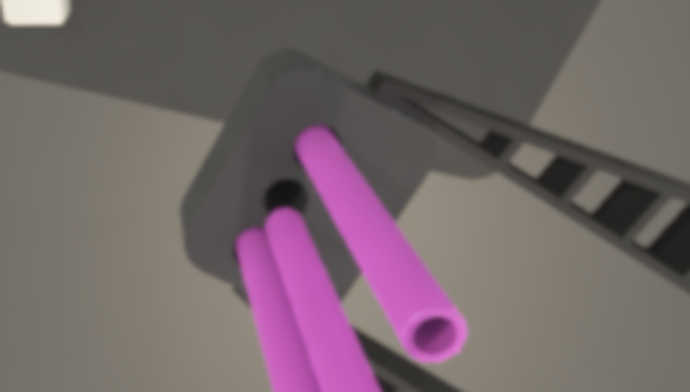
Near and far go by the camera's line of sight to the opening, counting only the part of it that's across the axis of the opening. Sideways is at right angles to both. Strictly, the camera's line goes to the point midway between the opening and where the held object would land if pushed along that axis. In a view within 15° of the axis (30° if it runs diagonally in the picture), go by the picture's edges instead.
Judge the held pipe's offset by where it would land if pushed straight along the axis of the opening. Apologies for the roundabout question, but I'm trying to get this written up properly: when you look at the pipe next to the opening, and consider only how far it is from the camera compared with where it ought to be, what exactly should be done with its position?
Move it closer to the camera

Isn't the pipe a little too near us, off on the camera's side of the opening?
No

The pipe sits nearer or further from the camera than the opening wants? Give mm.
Further, 4.8 mm.

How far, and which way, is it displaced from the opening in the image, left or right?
2.4 mm left

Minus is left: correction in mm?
2.4 mm

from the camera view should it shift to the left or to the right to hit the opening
to the right
